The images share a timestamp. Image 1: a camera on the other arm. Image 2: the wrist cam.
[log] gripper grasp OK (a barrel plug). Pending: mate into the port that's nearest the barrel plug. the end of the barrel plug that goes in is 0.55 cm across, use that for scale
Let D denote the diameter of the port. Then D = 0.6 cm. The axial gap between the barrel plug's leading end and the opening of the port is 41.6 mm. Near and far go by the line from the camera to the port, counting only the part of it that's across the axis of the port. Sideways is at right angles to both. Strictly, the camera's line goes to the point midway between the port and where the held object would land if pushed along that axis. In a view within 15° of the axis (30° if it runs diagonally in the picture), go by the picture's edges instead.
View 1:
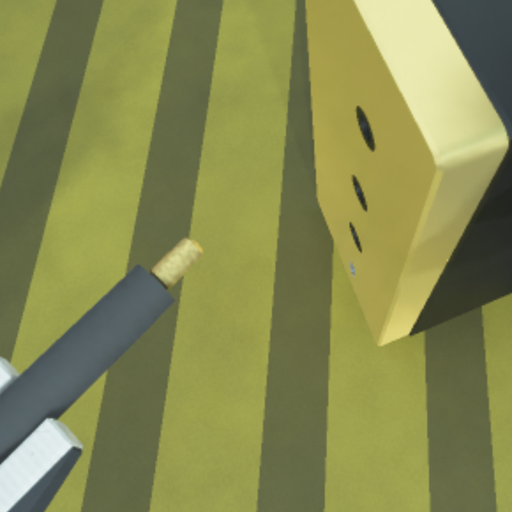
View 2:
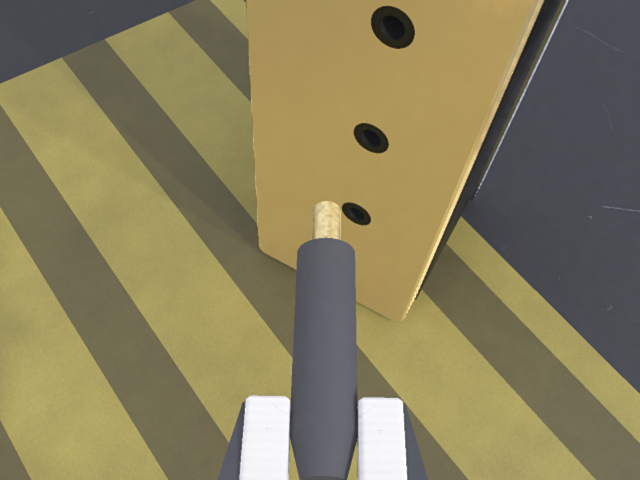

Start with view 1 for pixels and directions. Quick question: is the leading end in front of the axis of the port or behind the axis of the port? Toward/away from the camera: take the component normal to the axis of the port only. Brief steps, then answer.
View 1: leading end at x=196, y=244, port at x=365, y=128
View 2: leading end at x=326, y=206, port at x=392, y=27
Let g be the gap along the axis, d the offset away from view 1's camera, and s the offset downward in view 1
s ≈ 10.9 mm
In view 1 it looks 41.9 mm out along the axis: 0.98 g + 0.22 d - 0.01 s = 41.9
In view 2 it looks 33.4 mm out along the axis: 0.68 g + 0.73 d + 0.03 s = 33.4
Solving: g = 41.3 mm, d = 6.8 mm
Answer: behind
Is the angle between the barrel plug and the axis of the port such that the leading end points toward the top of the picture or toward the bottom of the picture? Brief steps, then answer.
Leading end at x=196, y=244
30 mm back along its center line: x=80, y=356
If it were straight, that would be at x=51, y=297
The difference has a component of 62.9 px toward the bottom of the picture
At about 5.11 px/mm, that's 62.9 / 5.11 = 12.3 mm
Its tail end leans asin(12.3 / 30) = 24° that way, so its leading end points toward the top of the picture
Answer: up
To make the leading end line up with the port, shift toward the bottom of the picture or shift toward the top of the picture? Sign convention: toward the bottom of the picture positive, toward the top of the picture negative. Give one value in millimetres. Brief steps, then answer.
Leading end at x=196, y=244, port at x=365, y=128
Gap along the axis ≈ 41.6 mm
Pushed straight in, it lands at x=376, y=177
Its miss has a component of 49.6 px toward the bottom of the picture
Scale that way ≈ 4.54 px/mm
Offset = 49.6 / 4.54 = 10.9 mm
Answer: -10.9
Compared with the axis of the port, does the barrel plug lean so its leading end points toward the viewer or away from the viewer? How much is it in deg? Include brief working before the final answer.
If it were straight, the barrel plug would be seen about 95° from end-on
It's seen about 81° from end-on
Its tail end leans 95 - 81 = 14° toward the viewer, so its leading end points away from the viewer
Answer: 14 degrees away
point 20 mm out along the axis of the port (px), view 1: x=277, y=159
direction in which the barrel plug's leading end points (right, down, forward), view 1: [0.64, -0.64, 0.43]
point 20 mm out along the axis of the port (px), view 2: x=349, y=85
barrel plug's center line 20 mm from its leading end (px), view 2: x=325, y=296
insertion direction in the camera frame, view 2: [0.49, -0.74, 0.46]
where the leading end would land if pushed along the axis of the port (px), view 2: x=415, y=76
